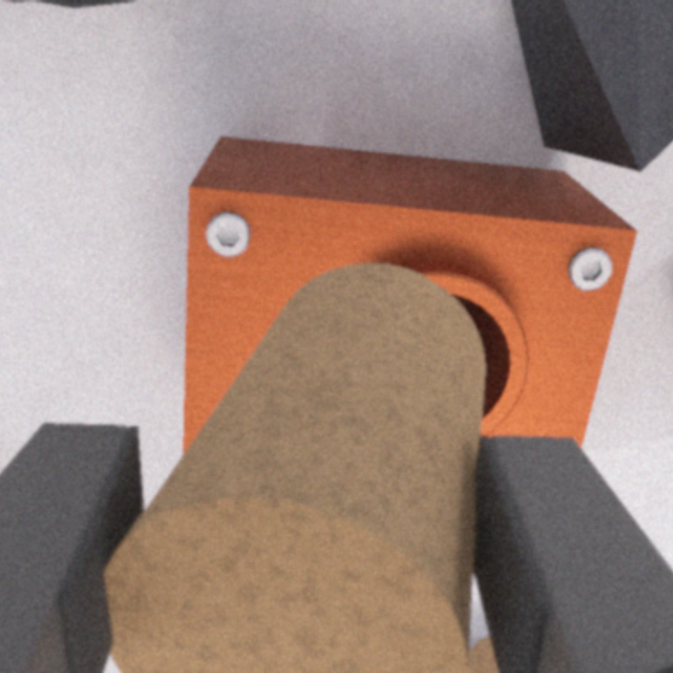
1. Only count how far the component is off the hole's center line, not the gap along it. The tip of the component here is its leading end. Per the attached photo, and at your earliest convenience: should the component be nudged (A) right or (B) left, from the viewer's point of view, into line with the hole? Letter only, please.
A
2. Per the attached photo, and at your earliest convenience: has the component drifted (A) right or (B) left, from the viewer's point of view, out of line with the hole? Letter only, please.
B
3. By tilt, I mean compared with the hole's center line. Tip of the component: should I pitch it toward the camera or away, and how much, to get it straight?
Away, 2°
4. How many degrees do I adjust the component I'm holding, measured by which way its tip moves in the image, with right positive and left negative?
-13°
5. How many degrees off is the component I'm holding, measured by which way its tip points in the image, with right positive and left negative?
13°
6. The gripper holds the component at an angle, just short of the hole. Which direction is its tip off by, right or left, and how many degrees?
Right, 13 degrees
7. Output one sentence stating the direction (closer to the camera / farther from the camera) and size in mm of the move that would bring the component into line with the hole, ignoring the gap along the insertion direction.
Move it 17.1 mm farther from the camera.
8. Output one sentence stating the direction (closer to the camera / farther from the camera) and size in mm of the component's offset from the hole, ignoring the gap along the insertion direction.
The component is 17.1 mm closer to the camera.
